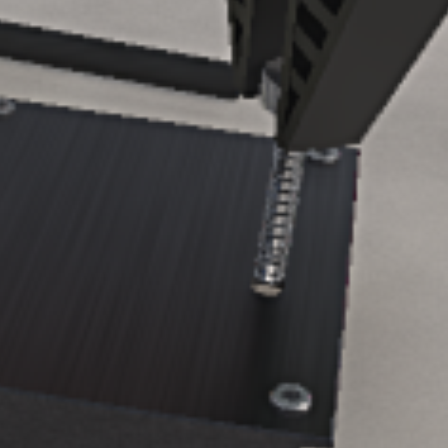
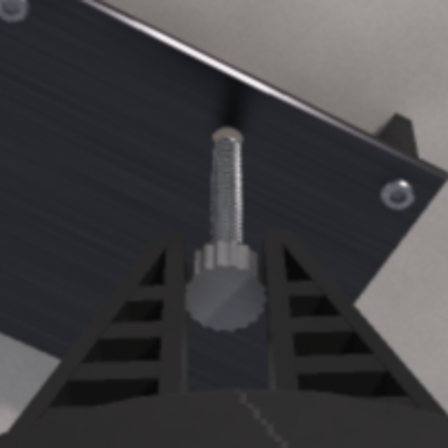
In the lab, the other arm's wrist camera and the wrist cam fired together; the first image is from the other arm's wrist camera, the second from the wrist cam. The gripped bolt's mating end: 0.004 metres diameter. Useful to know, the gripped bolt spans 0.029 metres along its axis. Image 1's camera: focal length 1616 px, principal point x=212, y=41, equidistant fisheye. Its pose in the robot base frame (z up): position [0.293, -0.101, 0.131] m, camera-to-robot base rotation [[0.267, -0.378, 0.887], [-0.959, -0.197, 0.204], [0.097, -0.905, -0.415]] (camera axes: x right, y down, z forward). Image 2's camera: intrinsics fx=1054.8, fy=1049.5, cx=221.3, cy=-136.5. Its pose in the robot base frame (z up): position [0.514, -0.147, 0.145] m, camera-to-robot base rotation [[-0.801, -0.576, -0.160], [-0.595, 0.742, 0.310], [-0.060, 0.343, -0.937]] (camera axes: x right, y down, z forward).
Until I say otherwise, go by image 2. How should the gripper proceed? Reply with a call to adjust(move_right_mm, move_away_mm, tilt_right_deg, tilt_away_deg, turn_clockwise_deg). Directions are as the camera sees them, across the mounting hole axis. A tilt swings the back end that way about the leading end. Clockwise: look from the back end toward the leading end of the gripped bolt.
adjust(0.0, 0.0, -3, 1, 0)
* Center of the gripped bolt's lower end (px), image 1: x=268, y=275
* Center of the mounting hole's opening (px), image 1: x=267, y=284
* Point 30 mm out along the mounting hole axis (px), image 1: x=295, y=76
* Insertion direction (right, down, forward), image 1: [-0.10, 0.90, 0.41]
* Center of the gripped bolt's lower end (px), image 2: x=227, y=147
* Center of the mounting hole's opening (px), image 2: x=227, y=141
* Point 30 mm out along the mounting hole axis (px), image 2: x=213, y=294
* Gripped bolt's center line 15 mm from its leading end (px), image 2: x=226, y=216
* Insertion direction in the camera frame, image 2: [0.06, -0.34, 0.94]
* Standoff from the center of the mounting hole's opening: 1 mm
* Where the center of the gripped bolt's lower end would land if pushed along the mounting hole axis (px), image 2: x=227, y=141
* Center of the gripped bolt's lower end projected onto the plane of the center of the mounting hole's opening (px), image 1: x=267, y=284
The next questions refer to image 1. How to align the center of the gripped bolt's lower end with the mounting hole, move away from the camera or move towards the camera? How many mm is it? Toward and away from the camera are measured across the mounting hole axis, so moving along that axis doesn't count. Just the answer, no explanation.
0 mm
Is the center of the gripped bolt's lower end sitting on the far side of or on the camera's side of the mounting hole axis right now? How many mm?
0 mm
